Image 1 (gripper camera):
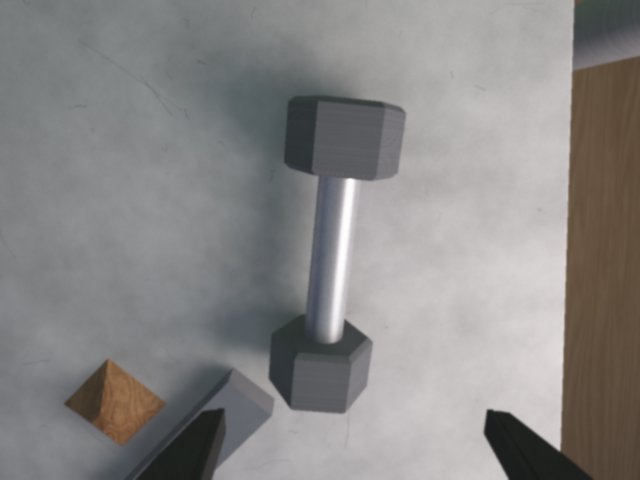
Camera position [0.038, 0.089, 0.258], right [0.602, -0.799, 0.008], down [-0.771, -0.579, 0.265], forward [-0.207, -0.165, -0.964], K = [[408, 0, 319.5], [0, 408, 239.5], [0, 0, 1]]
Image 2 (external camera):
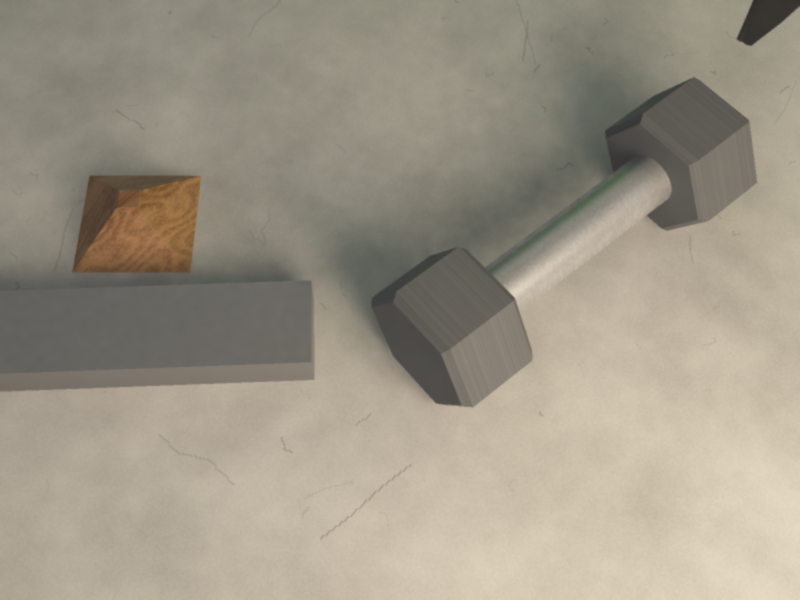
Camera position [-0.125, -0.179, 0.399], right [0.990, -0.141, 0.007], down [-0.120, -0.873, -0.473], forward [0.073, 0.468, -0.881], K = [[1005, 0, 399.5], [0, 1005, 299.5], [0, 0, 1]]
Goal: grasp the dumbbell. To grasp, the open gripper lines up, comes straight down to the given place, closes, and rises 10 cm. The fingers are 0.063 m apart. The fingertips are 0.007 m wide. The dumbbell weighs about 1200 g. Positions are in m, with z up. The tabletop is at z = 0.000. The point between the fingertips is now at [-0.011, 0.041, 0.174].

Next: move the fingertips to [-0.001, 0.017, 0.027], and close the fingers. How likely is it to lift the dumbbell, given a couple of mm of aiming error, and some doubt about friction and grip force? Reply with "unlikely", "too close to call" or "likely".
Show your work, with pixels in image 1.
Open fingertips: [321, 257] and [426, 258]
Their height above the table: 0.027 m
Way in: a finger hits the dumbbell at [320, 268].
Answer: unlikely
